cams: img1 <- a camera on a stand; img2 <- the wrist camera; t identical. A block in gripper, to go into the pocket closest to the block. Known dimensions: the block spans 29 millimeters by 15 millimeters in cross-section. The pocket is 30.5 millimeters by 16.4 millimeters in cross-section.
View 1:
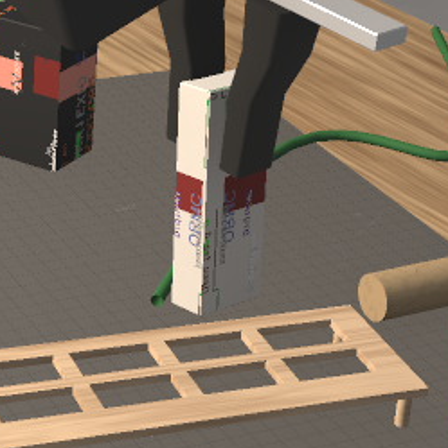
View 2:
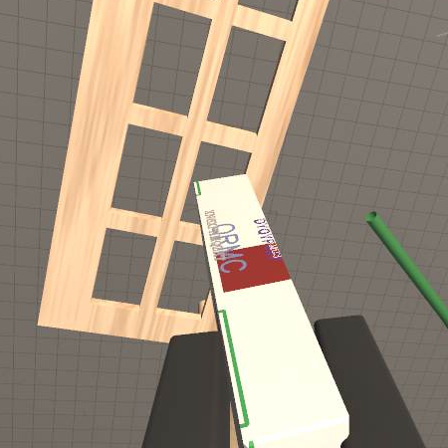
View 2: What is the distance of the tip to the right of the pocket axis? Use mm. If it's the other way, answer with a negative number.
2.6
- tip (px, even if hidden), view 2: (225, 221)
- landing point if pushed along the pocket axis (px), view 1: (212, 341)
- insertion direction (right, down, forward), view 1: [-0.06, 0.89, 0.45]
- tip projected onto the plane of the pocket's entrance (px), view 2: (223, 195)
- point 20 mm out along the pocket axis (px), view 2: (216, 219)
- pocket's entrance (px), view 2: (214, 189)
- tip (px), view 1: (215, 300)
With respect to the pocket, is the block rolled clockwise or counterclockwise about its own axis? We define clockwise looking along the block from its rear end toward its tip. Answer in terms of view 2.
counterclockwise
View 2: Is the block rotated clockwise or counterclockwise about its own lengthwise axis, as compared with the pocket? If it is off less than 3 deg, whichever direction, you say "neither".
counterclockwise
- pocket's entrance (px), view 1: (211, 346)
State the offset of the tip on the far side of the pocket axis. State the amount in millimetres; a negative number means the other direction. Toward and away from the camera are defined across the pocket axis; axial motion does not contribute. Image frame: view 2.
2.4
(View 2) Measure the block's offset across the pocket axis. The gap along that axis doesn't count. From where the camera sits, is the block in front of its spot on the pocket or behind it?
behind
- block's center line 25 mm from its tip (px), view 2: (239, 271)
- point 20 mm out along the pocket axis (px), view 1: (215, 297)
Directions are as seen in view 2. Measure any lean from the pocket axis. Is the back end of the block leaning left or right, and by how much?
Right, 5.2°
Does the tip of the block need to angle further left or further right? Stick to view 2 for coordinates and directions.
Further right
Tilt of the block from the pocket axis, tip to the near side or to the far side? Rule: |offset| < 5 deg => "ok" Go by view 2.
ok
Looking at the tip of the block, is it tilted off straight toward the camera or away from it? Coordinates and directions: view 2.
Toward
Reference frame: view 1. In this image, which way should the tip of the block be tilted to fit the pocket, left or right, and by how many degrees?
Left, 2.4 degrees
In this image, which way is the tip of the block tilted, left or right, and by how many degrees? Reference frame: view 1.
Right, 2.4 degrees
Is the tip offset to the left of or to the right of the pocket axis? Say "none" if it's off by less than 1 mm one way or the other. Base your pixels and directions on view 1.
none
